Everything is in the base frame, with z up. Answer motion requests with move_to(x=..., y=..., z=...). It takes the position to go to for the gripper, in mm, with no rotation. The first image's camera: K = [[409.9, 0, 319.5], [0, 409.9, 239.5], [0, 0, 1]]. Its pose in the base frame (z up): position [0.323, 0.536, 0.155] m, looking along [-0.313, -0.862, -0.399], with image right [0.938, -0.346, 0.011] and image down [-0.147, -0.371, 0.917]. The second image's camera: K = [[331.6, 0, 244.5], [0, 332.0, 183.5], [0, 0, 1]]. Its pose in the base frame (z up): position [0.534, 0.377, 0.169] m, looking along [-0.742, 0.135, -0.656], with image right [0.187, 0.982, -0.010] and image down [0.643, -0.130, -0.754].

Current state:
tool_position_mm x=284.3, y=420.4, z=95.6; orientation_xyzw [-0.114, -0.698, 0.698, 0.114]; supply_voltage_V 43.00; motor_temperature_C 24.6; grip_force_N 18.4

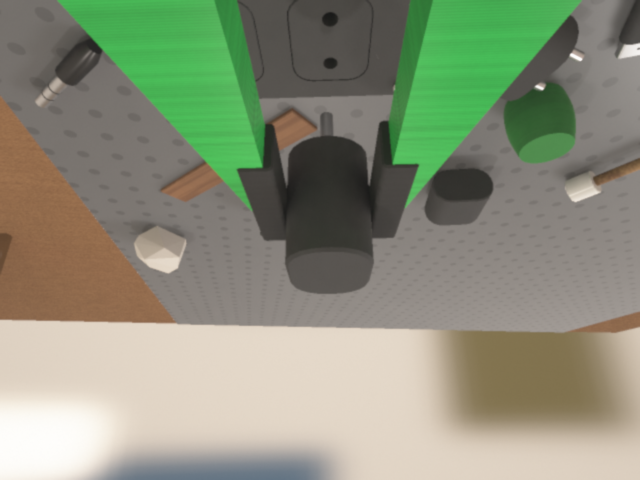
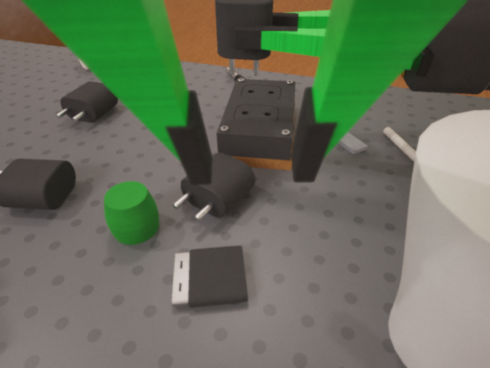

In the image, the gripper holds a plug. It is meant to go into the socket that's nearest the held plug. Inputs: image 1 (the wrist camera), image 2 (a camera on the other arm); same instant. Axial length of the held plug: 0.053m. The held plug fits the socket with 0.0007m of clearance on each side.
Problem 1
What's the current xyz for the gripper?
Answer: x=284.3, y=420.4, z=95.6

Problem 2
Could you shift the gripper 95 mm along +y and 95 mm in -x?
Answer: move_to(x=189.3, y=515.4, z=95.6)

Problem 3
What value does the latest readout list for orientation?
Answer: [-0.114, -0.698, 0.698, 0.114]
